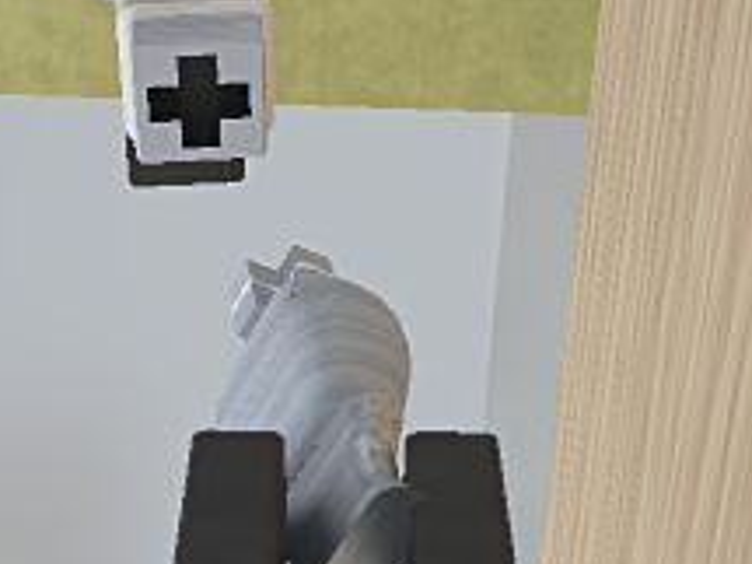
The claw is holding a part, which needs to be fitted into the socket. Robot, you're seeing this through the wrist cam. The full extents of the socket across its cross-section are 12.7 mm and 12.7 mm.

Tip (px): (285, 292)
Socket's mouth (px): (199, 102)
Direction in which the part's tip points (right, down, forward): [-0.15, -0.50, 0.85]
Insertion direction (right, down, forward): [-0.09, -0.53, 0.84]
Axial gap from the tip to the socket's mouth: 28.3 mm
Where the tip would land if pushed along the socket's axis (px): (268, 169)
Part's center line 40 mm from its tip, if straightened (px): (319, 542)
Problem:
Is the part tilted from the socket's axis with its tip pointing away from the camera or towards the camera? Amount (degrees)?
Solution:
Away, 1.4 deg
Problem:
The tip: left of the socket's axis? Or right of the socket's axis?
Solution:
Right
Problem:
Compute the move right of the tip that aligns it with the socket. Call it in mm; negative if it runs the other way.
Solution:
-7.8
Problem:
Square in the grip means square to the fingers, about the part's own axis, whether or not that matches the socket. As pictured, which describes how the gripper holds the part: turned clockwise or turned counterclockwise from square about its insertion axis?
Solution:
It's held turned clockwise from square.
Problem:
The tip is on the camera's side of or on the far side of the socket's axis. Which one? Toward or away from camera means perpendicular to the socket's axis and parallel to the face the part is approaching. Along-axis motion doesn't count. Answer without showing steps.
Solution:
Far side
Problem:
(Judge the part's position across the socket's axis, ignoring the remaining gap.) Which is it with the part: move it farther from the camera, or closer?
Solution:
Move it closer to the camera, 10.3 mm.
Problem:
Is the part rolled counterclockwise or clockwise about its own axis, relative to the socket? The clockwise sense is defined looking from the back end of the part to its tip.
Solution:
Clockwise
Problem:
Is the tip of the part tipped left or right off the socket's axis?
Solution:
Left
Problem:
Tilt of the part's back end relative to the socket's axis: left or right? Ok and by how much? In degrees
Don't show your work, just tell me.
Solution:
Right, 3.5 deg
